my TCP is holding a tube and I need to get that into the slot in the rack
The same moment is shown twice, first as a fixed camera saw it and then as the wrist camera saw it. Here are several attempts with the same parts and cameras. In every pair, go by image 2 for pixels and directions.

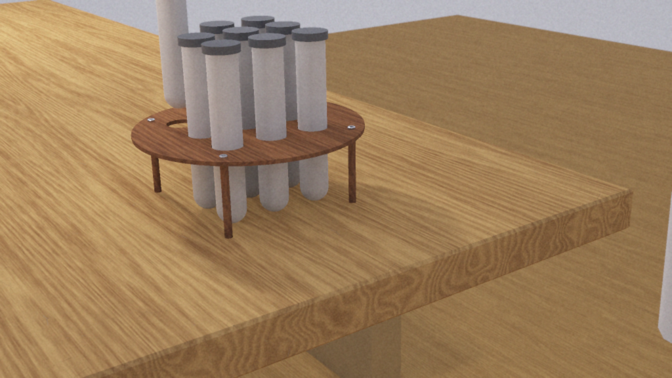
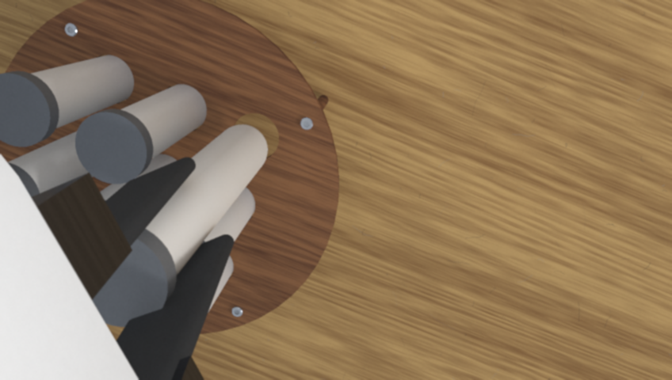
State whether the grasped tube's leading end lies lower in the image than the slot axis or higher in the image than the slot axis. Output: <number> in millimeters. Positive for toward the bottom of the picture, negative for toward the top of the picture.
-0.1
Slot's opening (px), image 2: x=255, y=137

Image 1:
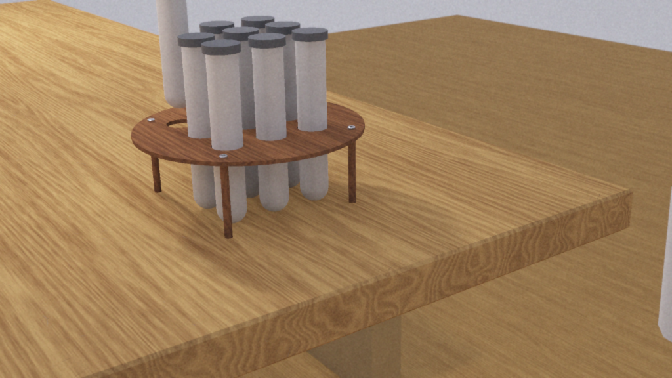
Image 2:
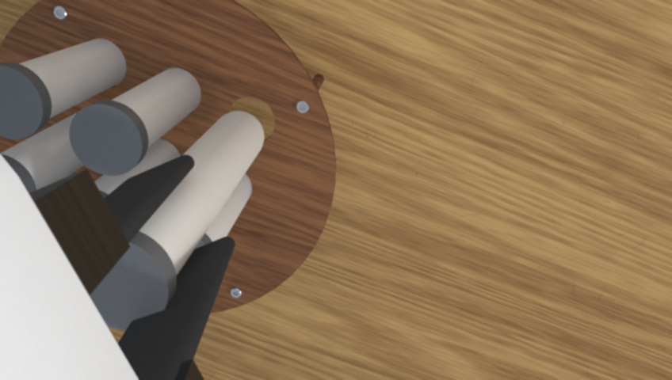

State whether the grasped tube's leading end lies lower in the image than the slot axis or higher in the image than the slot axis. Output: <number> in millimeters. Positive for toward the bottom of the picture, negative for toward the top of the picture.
0.3
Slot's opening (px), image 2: x=250, y=120

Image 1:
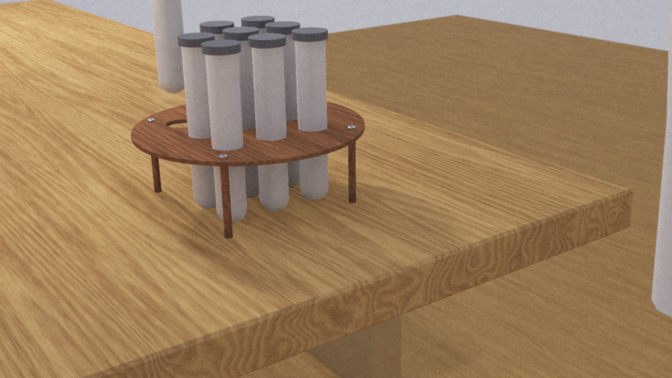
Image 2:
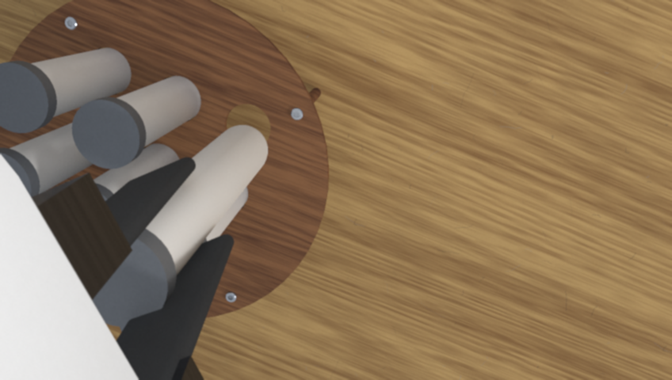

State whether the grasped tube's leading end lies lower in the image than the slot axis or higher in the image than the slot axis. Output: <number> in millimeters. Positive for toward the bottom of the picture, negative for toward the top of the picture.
2.0
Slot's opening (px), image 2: x=247, y=127

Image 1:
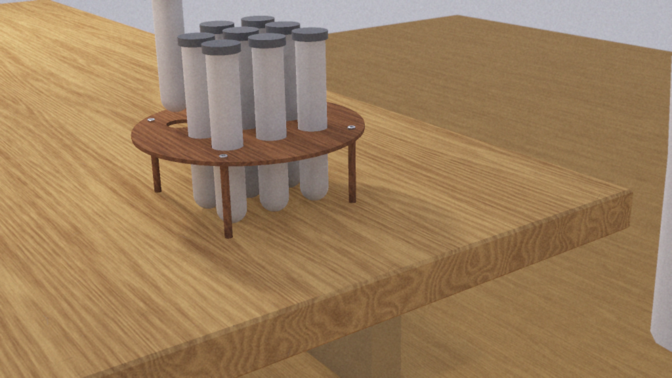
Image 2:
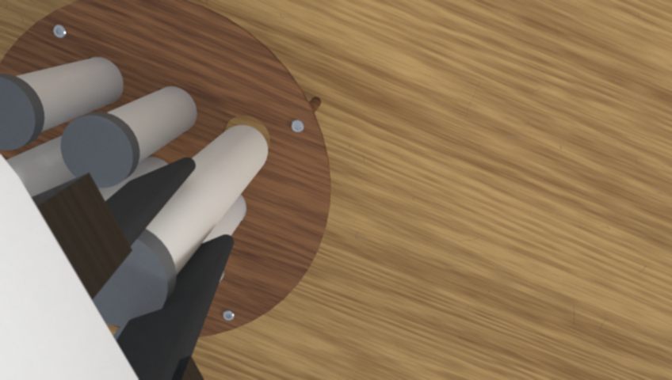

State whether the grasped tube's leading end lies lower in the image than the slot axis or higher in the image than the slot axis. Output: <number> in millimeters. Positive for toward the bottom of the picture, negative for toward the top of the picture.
-0.4
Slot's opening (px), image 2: x=245, y=139

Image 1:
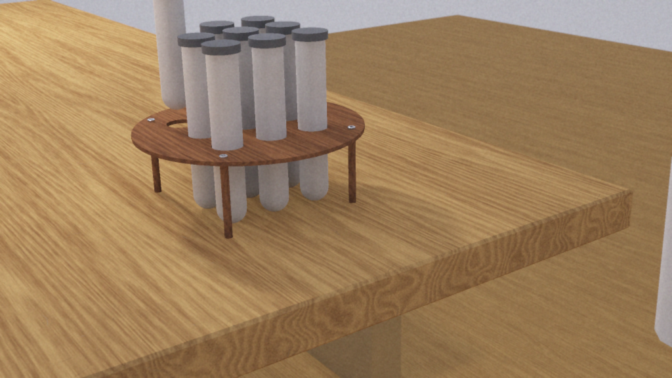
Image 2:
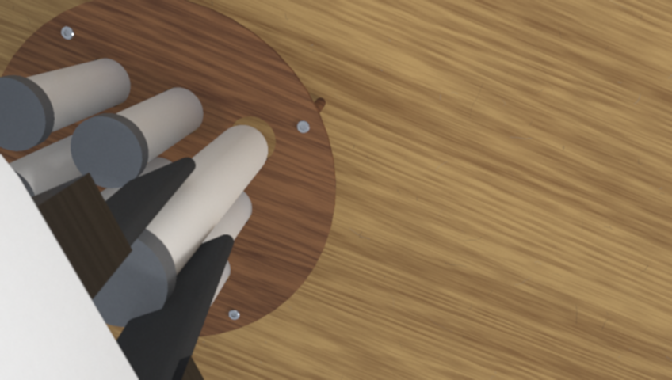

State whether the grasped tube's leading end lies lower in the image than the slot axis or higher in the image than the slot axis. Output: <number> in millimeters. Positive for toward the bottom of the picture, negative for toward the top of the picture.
-1.1
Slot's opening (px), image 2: x=251, y=140

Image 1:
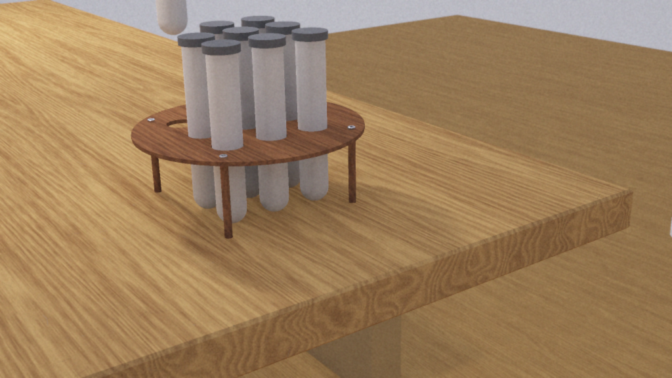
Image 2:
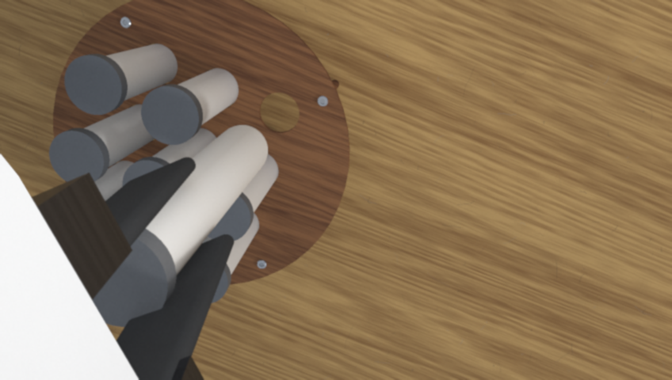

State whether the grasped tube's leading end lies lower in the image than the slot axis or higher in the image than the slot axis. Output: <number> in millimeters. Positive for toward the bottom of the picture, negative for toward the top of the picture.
0.0
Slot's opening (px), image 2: x=279, y=113
